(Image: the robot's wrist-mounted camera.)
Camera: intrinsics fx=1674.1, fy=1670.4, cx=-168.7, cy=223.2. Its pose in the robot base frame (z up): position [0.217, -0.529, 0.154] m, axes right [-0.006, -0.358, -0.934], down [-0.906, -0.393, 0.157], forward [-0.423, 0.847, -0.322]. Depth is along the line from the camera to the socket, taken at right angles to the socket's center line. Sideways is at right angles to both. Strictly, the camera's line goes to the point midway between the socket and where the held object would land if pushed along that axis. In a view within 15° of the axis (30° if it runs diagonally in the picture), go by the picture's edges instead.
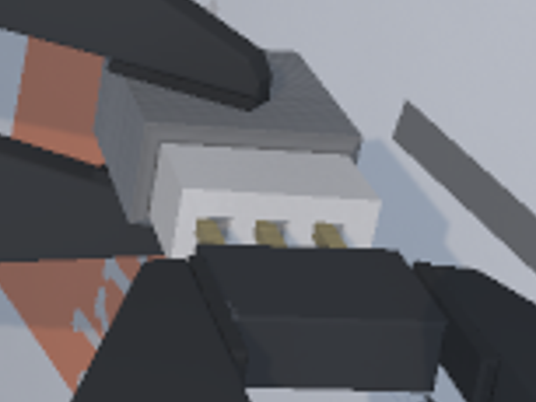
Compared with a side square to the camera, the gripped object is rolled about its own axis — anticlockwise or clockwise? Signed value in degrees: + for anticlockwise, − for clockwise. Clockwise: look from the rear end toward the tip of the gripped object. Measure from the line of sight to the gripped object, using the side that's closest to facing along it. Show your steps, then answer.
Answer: Across its tip, its midline runs from (195, 226) to (330, 231)
Square to the camera, that would run from (201, 260) to (325, 197)
So it's rolled about 33° clockwise
Final answer: -33
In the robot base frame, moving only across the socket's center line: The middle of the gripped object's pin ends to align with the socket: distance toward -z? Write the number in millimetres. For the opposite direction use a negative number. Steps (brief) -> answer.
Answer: Move to the right ≈ 0.7 mm, along [0.52, -0.30, -0.80]
Move further from the camera ≈ 3.3 mm, along [-0.85, -0.18, -0.49]
z: 0.7 × -0.8 + 3.3 × -0.49 = -2.2 mm
Final answer: +2.2
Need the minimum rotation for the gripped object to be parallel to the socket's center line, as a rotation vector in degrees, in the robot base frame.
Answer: [0, 0, 0]
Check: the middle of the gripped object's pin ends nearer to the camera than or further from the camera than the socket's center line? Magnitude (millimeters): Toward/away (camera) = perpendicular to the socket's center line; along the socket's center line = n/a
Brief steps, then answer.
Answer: Tip at (263, 229), socket at (274, 233)
Gap along the axis ≈ 4.3 mm
Pushed straight in, it lands at (251, 208)
Its miss has a component of 32.6 px nearer to the camera
Scale that way ≈ 9.94 px/mm
Offset = 32.6 / 9.94 = 3.3 mm
Final answer: Nearer, 3.3 mm
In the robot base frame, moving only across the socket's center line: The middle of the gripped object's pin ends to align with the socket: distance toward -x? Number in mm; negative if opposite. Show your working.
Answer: Move to the right ≈ 0.7 mm, along [0.52, -0.30, -0.80]
Move further from the camera ≈ 3.3 mm, along [-0.85, -0.18, -0.49]
x: 0.7 × 0.52 + 3.3 × -0.85 = -2.4 mm
Final answer: +2.4
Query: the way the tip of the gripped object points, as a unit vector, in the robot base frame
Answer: [0.00, 0.93, -0.36]
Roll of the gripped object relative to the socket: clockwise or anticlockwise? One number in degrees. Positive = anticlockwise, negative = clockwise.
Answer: +2
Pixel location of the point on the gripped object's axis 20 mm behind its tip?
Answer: (324, 341)
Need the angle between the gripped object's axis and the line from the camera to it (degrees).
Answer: 29 deg
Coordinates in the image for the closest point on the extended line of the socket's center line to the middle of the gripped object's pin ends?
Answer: (286, 254)
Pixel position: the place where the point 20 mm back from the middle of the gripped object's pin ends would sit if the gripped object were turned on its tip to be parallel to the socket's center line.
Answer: (326, 341)
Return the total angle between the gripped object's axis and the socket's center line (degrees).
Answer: 0 deg
